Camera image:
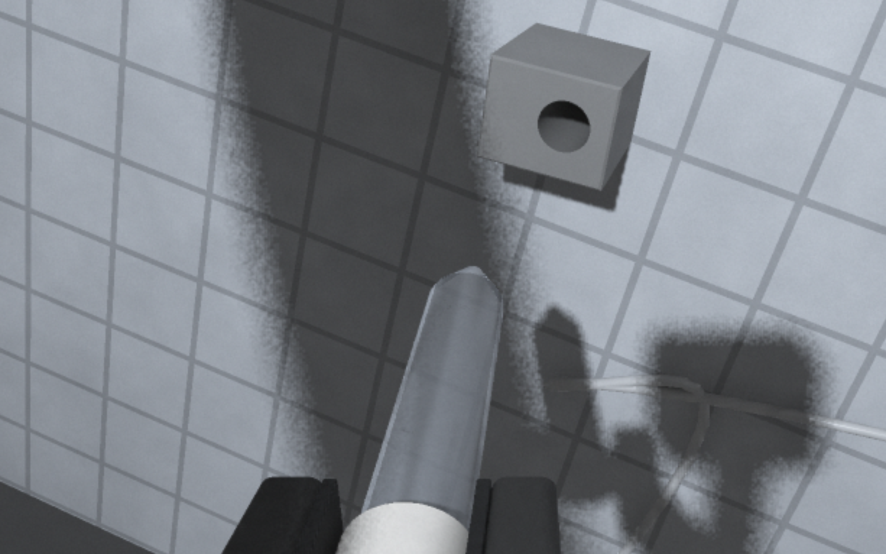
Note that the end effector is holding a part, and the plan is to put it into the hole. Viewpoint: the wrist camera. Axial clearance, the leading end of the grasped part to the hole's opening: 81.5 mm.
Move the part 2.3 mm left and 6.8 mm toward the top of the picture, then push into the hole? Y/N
No. Tilt the part's tail end 15 degrees left, pivoting on its tip. Then make that move, and slide it straight in.
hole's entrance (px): (563, 126)
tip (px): (473, 273)
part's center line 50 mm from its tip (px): (440, 416)
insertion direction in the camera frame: [0.26, -0.36, 0.90]
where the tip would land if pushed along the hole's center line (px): (571, 148)
